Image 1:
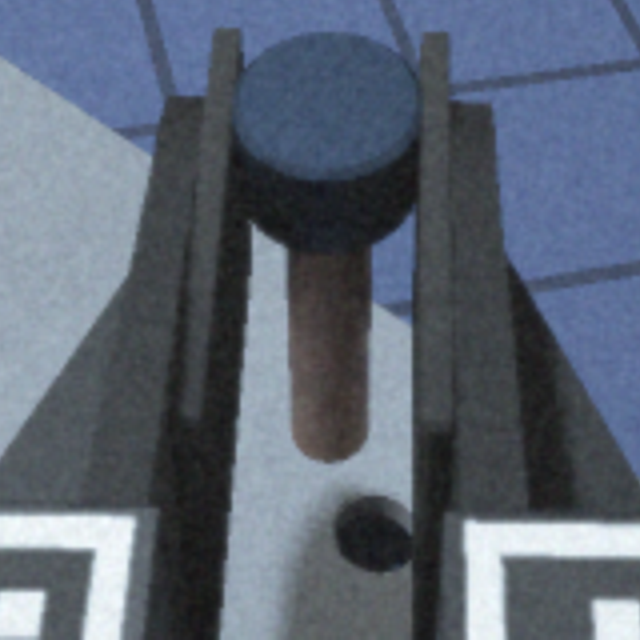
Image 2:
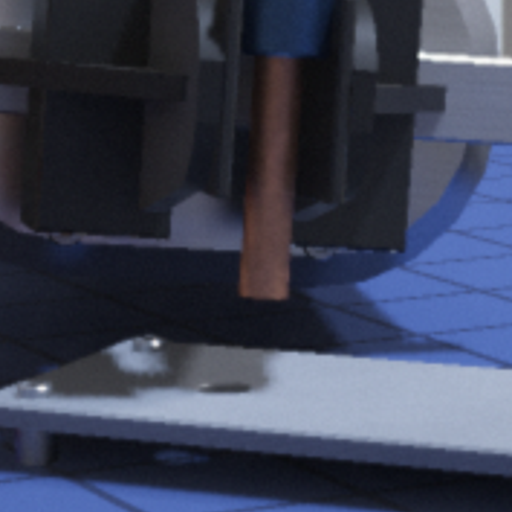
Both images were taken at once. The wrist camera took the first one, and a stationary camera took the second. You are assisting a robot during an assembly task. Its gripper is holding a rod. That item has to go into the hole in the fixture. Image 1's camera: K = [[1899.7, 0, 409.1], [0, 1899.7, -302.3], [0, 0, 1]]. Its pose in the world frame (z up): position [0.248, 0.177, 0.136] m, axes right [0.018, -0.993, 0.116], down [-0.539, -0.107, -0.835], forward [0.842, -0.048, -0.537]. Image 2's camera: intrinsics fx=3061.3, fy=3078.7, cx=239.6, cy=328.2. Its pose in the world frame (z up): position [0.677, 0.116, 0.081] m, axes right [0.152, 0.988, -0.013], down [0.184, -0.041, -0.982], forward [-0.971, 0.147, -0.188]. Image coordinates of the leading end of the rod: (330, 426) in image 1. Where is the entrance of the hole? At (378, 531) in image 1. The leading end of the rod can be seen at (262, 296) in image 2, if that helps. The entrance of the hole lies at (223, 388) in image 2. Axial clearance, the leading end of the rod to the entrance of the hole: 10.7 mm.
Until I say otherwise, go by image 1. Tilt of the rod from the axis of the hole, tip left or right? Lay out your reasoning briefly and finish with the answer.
Tip at (330, 426)
30 mm back along its center line: (328, 154)
If it were straight, that would be at (374, 128)
The difference has a component of 40.4 px left
At about 15.96 px/mm, that's 40.4 / 15.96 = 2.5 mm
Its top leans asin(2.5 / 30) = 5° that way, so its tip points right
So: Right
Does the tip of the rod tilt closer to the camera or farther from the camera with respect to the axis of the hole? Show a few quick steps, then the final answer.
Tip at (330, 426)
30 mm back along its center line: (328, 154)
If it were straight, that would be at (374, 128)
The difference has a component of 31.6 px closer to the camera
At about 11.75 px/mm, that's 31.6 / 11.75 = 2.7 mm
Its top leans asin(2.7 / 30) = 5° that way, so its tip points farther from the camera
So: Farther
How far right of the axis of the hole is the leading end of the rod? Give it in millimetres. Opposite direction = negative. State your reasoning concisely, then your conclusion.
Tip at (330, 426), hole at (378, 531)
Gap along the axis ≈ 10.7 mm
Pushed straight in, it lands at (316, 517)
Its miss has a component of 63.0 px left
Scale that way ≈ 13.42 px/mm
Offset = 63.0 / 13.42 = 4.7 mm
So: -4.7
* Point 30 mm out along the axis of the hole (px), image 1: (427, 258)
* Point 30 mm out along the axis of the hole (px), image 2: (219, 128)
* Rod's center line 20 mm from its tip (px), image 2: (274, 121)
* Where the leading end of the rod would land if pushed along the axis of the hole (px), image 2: (263, 387)
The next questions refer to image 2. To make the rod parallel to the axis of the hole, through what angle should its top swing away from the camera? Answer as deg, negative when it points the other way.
-5
